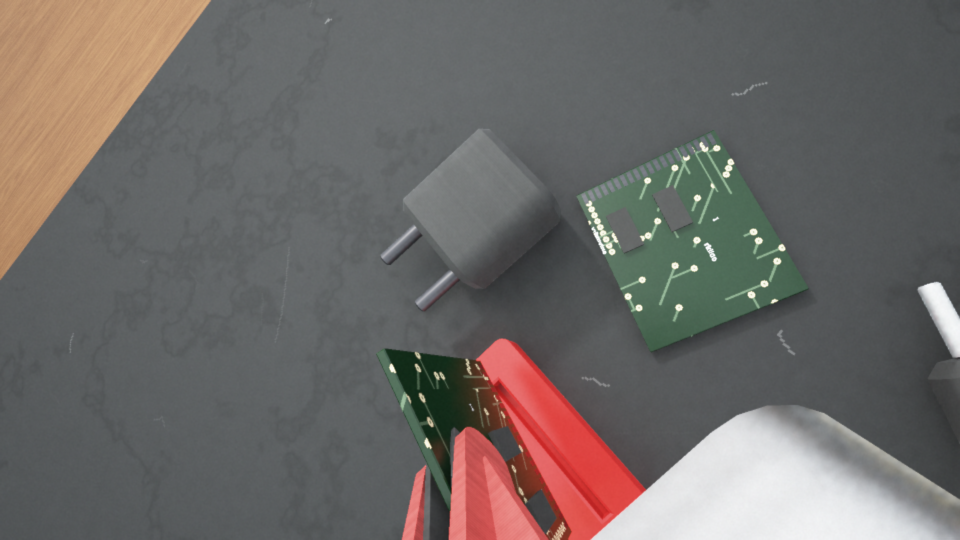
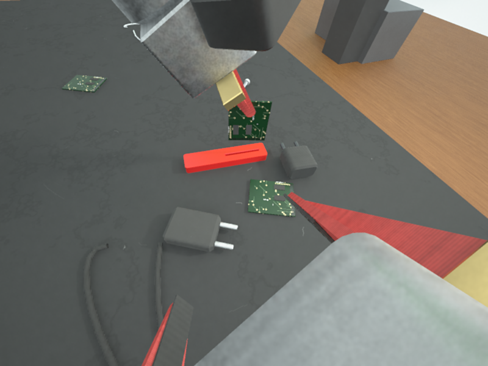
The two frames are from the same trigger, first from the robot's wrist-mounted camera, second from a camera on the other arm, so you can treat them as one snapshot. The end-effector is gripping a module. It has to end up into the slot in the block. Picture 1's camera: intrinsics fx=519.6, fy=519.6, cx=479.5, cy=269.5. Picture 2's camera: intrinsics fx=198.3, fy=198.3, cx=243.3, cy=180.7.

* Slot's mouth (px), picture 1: (547, 446)
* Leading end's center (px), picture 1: (520, 442)
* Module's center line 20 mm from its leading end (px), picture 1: (497, 454)
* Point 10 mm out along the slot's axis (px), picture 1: (539, 451)
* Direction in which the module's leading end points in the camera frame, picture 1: [0.30, 0.20, 0.93]
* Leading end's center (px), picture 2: (246, 140)
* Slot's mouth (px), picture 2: (242, 152)
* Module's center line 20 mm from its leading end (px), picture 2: (247, 126)
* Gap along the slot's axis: 19.2 mm
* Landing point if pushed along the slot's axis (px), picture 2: (245, 151)
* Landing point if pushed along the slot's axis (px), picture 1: (537, 434)
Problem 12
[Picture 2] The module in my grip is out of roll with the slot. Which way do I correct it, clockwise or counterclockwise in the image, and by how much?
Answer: Counterclockwise, by 12°.
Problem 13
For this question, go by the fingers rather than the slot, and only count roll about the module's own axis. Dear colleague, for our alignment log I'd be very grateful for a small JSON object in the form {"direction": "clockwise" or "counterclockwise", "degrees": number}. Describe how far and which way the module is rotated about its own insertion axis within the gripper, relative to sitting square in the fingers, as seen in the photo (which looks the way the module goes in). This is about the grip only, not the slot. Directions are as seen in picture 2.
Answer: {"direction": "clockwise", "degrees": 12}
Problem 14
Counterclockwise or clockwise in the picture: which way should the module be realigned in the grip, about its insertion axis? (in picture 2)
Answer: counterclockwise
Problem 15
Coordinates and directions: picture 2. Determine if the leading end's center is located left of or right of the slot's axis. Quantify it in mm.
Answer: 3.5 mm right
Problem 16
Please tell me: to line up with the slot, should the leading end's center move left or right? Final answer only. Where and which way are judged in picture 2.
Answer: Left
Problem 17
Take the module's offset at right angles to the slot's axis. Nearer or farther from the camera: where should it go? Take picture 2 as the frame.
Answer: nearer
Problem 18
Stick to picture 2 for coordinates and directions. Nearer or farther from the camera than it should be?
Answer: farther
